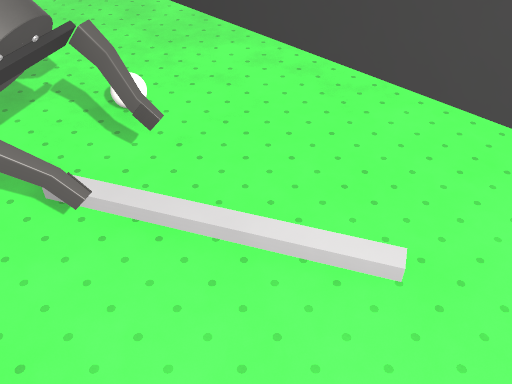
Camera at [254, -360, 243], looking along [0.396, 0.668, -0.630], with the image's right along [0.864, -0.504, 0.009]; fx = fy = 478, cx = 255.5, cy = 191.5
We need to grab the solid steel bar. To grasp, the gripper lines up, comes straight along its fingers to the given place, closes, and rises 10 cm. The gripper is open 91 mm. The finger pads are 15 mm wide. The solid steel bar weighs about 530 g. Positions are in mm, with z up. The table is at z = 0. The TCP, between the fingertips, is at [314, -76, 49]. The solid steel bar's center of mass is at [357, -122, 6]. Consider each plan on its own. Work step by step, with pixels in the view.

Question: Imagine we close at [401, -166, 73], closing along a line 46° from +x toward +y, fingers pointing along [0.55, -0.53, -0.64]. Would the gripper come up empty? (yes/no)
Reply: Open fingertips: [286, 207] and [311, 123]
Their height above the table: 73 mm
Way in: clear.
Between the pads: nothing. They close 71 mm to the side of it.
Answer: yes

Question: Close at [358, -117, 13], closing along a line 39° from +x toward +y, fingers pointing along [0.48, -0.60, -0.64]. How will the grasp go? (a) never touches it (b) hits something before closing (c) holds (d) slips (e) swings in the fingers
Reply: Open fingertips: [179, 252] and [233, 175]
Their height above the table: 13 mm
Way in: clear.
The fingers overlap it by 9 mm from their tips.
Width at the pads: 19 mm
Once gripped, the pads press on it head-on.
Weight: about 530 g
Center of mass: [211, 221]
The pads can hold that.
Answer: c

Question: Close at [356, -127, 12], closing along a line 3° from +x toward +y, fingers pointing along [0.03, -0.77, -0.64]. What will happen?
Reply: Open fingertips: [153, 244] and [265, 198]
Their height above the table: 12 mm
Way in: clear.
The fingers overlap it by 10 mm from their tips.
They meet a corner or a slope.
That's too steep for friction to hold.
Answer: It slips out of the fingers as they lift.

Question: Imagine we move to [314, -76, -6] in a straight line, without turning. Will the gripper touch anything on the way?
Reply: Path of the gripper's tip: [124, 157] to [136, 216]
Height above the table: 49 mm to -6 mm
After 45 mm, a finger hits the table at [158, 174].
Answer: Yes
